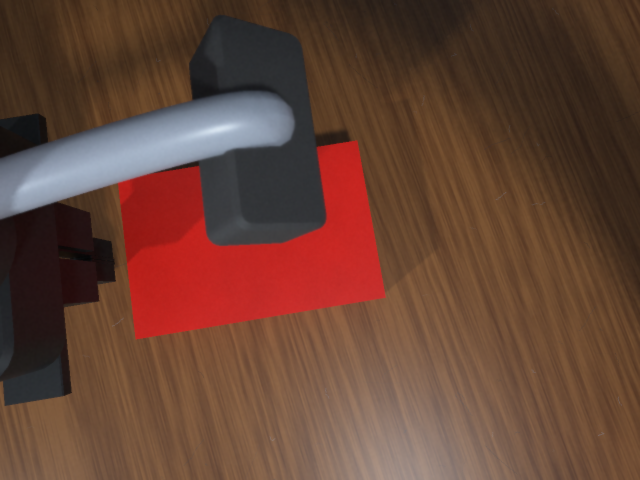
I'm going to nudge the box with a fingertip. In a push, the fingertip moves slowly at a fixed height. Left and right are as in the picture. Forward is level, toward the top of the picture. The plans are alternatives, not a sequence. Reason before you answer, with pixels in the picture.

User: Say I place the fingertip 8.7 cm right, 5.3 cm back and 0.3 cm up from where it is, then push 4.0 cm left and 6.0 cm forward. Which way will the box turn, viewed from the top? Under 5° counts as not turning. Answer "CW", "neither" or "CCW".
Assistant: Center of mass: (252, 239)
Path: (256, 359) to (186, 249)
Looking along the push, its line passes 3.4 cm left of the center of mass.
Pushing on the left turns it clockwise.
Answer: CW

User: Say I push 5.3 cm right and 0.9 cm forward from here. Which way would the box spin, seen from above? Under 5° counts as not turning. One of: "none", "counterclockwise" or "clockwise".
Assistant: Center of mass: (252, 239)
Path: (105, 263) to (199, 247)
The line of the push goes through the center of mass.
That leaves almost no lever to turn it.
Answer: none

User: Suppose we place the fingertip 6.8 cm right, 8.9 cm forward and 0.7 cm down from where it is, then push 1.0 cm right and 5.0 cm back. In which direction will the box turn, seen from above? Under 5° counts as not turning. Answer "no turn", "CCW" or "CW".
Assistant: Center of mass: (252, 239)
Path: (230, 116) to (245, 197)
The line of the push goes through the center of mass.
That leaves almost no lever to turn it.
Answer: no turn
